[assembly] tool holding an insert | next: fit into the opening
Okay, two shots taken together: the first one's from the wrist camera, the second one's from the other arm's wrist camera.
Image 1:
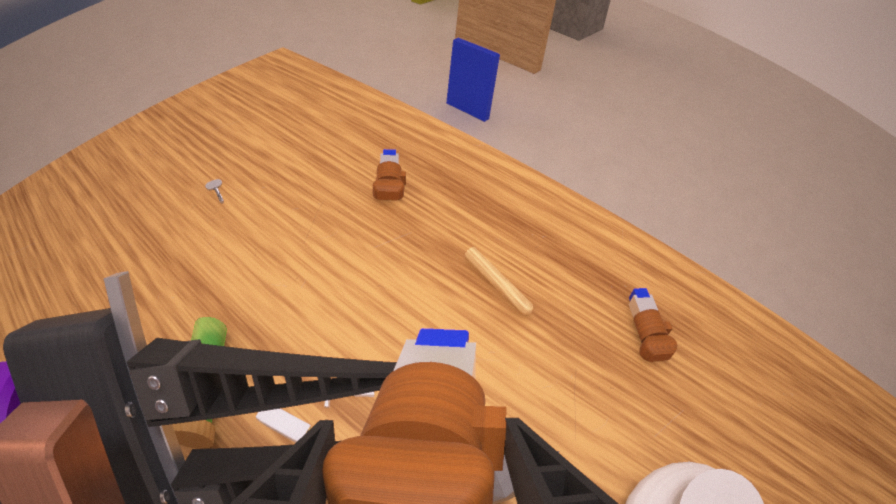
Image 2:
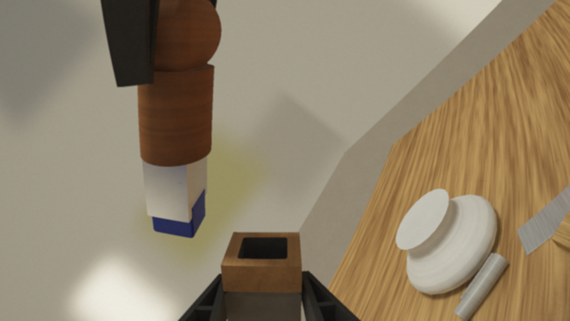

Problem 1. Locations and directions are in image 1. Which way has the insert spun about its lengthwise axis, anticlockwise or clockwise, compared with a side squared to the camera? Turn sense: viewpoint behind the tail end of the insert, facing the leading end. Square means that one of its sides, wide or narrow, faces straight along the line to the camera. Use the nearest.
Anticlockwise

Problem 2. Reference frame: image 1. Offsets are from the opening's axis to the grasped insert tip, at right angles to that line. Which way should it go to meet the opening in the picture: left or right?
Left

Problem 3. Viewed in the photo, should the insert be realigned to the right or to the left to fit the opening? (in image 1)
Left

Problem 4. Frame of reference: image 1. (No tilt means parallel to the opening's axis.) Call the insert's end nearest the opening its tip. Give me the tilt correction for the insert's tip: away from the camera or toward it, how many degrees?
Away from the camera, 6°

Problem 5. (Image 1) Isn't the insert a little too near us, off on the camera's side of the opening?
Yes

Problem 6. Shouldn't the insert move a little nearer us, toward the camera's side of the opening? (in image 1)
No

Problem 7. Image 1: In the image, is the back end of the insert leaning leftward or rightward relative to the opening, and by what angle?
Leftward, 10°
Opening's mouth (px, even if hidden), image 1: x=425, y=429
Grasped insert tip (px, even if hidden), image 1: x=444, y=350
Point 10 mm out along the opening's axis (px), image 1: x=426, y=446
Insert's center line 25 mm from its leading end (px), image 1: x=432, y=398
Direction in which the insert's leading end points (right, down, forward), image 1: [0.11, -0.28, 0.95]
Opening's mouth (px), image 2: x=263, y=247
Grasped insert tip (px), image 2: x=180, y=223
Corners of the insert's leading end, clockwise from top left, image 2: x=169, y=210, x=204, y=216, x=192, y=238, x=154, y=231
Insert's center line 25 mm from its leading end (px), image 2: x=176, y=148
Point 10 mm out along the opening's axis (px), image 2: x=262, y=215
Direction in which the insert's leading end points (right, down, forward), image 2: [-0.10, 0.92, 0.38]
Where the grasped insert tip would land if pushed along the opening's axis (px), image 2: x=181, y=235
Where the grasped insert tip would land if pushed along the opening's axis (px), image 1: x=443, y=345

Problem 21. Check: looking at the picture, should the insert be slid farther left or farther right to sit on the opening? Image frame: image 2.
Farther right

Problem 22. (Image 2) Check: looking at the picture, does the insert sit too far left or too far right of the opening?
Too far left

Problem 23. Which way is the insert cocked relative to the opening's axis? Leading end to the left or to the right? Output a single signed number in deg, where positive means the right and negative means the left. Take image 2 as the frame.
-4

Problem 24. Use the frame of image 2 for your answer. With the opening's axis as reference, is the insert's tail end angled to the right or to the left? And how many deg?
Right, 4 degrees
